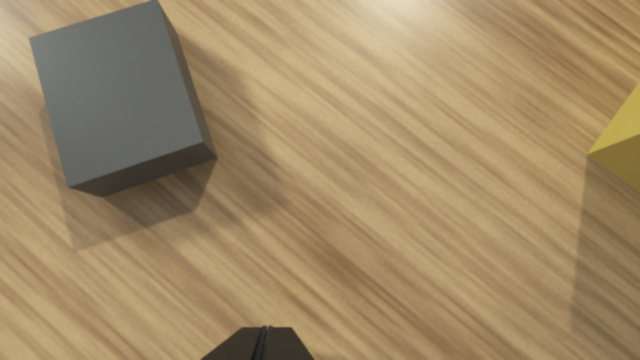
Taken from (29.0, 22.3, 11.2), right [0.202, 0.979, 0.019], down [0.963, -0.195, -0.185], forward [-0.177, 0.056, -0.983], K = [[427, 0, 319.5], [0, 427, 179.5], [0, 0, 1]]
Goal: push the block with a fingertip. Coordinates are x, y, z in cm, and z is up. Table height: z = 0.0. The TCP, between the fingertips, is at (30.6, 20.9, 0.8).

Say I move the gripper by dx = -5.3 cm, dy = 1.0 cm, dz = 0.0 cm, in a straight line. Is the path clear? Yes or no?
Yes
